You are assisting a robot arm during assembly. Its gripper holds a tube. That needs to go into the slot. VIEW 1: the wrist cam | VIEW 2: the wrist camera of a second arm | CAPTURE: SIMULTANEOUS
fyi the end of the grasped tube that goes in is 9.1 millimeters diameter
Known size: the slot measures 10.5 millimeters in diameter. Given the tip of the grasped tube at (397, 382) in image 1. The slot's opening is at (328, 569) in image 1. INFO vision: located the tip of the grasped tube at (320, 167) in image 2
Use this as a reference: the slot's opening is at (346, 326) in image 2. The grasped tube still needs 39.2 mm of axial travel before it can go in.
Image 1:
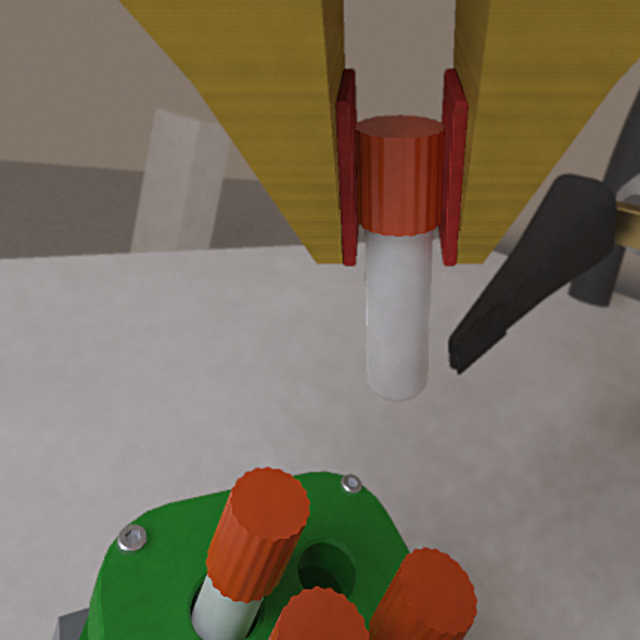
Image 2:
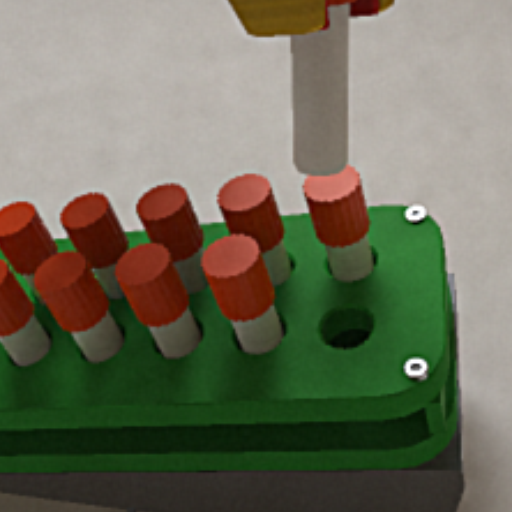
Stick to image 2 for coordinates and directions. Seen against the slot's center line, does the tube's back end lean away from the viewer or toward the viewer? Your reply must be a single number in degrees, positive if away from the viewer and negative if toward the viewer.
17
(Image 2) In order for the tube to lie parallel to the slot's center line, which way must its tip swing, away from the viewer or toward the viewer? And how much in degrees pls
17° away
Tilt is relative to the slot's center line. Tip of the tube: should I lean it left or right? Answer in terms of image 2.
Right.
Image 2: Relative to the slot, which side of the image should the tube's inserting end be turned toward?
Right
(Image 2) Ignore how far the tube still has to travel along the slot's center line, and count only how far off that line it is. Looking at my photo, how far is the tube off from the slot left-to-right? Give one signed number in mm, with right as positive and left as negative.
+3.0 mm
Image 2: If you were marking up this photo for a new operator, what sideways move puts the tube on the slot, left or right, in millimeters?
Left, 3.0 mm
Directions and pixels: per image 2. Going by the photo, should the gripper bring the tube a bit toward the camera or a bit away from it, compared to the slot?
A bit toward the camera, 0.9 mm.
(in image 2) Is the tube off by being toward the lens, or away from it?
Away from the lens, 0.9 mm.
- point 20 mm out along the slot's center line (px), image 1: (369, 486)
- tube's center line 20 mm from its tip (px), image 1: (398, 265)
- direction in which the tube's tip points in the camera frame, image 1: [0.00, 0.93, 0.37]
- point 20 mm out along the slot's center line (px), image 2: (326, 255)
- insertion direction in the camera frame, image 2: [0.27, 0.70, 0.66]
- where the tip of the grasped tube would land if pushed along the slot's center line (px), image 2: (360, 319)
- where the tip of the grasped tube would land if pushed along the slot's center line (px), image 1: (313, 557)
